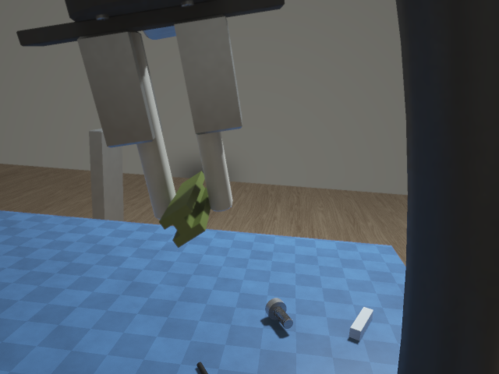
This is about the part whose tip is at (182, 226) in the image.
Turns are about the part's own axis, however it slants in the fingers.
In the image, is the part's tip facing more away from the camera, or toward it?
toward
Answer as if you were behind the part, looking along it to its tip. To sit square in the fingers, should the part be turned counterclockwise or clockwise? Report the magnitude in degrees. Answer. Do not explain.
24.4° counterclockwise
